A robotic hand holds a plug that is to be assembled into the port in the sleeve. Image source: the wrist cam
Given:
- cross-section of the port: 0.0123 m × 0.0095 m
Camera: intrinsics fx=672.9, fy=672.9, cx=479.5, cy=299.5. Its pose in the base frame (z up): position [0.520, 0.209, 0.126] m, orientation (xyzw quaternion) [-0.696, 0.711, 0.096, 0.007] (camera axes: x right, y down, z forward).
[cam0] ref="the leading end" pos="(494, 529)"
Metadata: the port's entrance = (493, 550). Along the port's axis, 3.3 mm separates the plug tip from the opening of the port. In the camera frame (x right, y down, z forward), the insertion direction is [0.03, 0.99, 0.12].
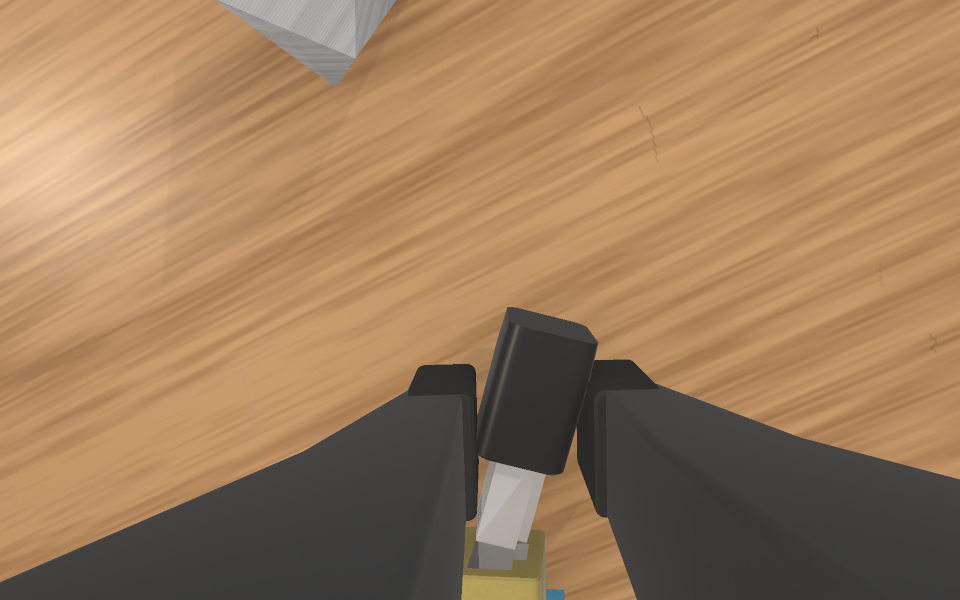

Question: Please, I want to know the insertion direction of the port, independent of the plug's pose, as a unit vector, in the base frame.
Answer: [-1.00, 0.00, 0.00]
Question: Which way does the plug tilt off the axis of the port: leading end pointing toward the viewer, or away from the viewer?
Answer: Away
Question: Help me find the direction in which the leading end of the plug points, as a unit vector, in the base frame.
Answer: [-0.96, 0.27, 0.01]
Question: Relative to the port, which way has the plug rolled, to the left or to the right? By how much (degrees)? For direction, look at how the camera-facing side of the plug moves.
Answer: Right, 8°
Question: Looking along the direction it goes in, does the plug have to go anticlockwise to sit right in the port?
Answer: No
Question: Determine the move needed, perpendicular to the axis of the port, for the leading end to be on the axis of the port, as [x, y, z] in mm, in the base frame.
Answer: [0.0, 0.1, 1.1]
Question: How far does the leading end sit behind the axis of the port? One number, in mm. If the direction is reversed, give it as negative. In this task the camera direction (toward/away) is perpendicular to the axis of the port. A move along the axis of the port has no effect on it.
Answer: 1.1
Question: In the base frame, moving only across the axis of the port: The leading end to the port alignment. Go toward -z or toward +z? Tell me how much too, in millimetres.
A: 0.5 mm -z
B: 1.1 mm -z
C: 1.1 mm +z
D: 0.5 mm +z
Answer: C
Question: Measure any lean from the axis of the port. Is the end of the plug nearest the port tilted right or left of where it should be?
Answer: left
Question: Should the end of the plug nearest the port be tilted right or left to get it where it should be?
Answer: right
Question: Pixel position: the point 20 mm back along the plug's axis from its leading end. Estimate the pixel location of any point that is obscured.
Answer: (524, 420)
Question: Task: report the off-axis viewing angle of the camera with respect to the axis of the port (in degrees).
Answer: 62°
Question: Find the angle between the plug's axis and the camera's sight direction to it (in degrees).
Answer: 63°
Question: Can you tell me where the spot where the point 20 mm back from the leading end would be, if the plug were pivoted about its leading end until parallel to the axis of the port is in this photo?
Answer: (491, 416)
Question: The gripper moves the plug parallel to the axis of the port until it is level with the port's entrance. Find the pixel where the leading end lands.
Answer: (495, 547)
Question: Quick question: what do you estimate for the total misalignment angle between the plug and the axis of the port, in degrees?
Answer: 16°
